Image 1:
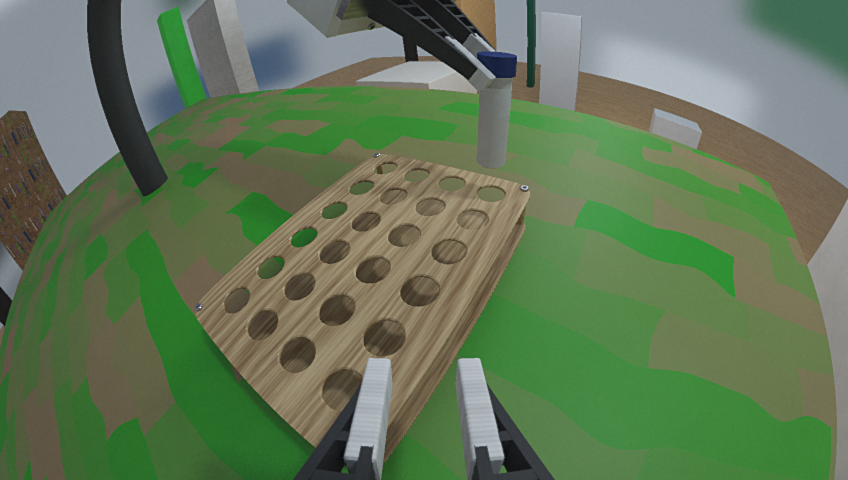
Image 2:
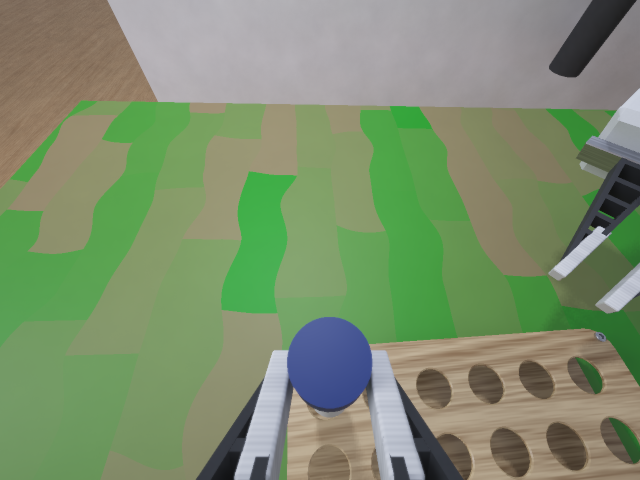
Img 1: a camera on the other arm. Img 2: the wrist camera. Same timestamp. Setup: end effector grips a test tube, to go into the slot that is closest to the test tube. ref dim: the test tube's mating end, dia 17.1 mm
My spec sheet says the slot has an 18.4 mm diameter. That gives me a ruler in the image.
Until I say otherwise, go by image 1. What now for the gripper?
Tilt the test tube's top 3.3° left, pivoting on its bottom. Move the test tube 0.7 mm right and 1.2 mm away from the camera. Then push it straight in.
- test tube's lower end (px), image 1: (490, 162)
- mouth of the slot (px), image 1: (490, 192)
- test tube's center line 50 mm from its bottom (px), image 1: (496, 80)
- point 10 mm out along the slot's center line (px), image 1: (491, 179)
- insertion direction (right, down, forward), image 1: [0.10, 0.73, 0.68]
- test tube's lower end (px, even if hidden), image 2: (329, 394)
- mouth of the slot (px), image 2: (325, 397)
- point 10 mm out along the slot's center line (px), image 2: (325, 396)
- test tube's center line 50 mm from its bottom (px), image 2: (329, 370)
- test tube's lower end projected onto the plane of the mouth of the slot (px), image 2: (328, 397)
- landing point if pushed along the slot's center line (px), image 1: (489, 193)
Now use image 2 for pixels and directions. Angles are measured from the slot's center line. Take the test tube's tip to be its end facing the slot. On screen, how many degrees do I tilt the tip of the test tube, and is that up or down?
2.6°, up
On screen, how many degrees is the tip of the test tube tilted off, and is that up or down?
2.6°, down
